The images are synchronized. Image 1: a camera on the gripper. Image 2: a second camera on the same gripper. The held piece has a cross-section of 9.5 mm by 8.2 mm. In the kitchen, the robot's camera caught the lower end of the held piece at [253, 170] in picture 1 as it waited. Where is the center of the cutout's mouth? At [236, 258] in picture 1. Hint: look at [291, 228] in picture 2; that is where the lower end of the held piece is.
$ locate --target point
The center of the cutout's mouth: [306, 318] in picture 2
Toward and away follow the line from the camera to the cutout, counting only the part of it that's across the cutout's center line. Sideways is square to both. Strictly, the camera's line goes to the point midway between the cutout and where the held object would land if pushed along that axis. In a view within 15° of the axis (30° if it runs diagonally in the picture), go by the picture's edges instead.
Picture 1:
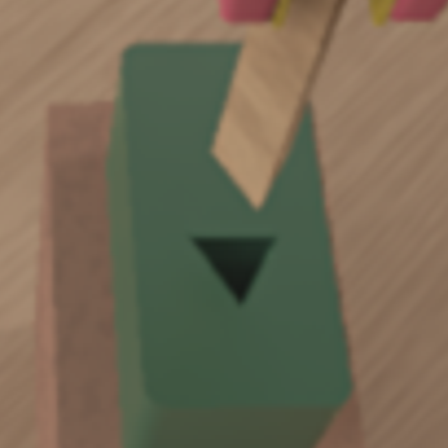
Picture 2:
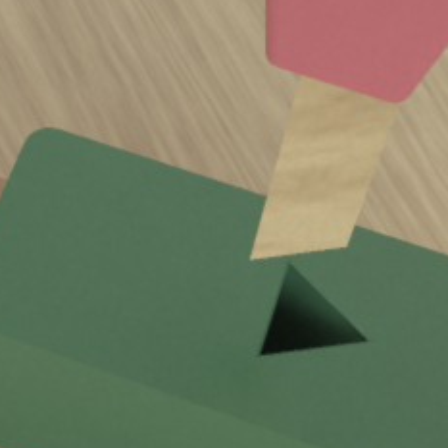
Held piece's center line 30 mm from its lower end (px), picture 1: [303, 26]
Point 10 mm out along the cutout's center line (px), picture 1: [248, 224]
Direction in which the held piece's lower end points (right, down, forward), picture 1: [0.01, 0.53, 0.85]
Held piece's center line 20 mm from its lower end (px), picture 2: [326, 112]
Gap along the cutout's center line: 16.2 mm
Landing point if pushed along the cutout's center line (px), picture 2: [266, 304]
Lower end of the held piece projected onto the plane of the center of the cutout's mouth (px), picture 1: [233, 229]

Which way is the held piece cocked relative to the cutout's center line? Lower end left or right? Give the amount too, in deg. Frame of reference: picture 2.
Right, 1°

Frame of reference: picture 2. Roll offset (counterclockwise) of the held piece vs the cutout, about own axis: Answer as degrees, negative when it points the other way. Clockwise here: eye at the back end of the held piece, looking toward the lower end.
0

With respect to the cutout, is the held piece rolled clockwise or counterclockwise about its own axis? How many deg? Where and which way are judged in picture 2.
0°

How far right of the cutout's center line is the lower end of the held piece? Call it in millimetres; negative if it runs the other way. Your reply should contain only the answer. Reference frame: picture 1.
-1.6

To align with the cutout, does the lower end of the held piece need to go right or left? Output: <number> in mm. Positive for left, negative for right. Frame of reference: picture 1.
-1.6
